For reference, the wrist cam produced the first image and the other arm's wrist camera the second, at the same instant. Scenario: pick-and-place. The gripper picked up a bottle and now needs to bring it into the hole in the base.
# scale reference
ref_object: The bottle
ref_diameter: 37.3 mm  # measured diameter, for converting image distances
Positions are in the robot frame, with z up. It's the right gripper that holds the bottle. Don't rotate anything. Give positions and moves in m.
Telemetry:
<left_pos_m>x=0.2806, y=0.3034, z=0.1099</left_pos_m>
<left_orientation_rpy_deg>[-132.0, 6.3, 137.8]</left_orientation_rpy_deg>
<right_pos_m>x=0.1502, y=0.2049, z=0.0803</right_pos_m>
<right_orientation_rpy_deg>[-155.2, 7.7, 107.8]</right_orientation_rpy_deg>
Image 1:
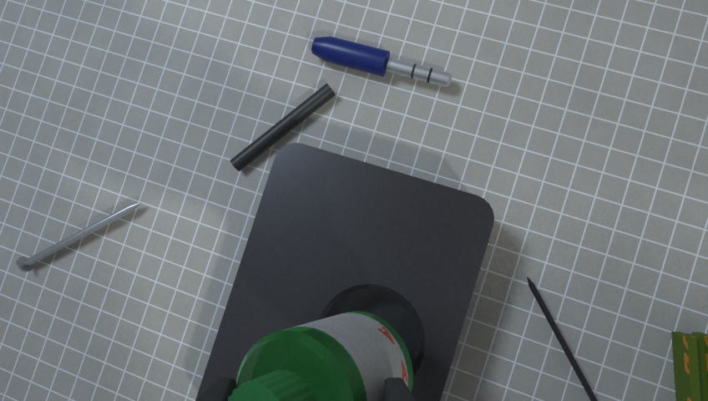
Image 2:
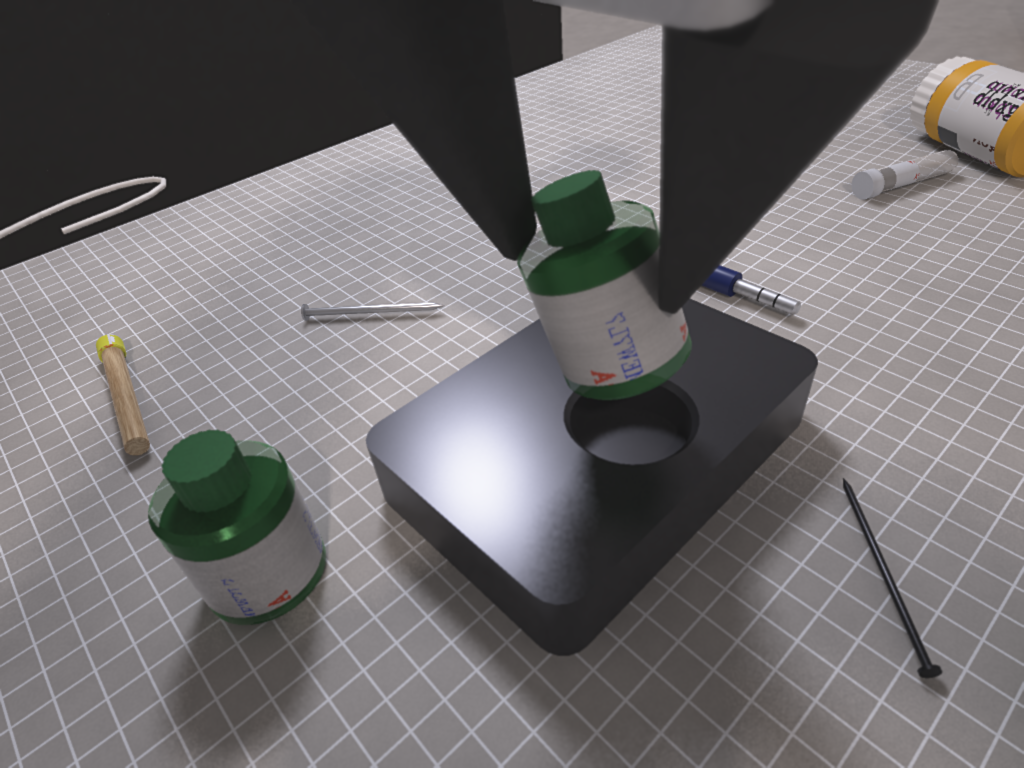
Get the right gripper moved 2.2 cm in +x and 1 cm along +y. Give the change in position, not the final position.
x=0.0220, y=0.0100, z=0.0000
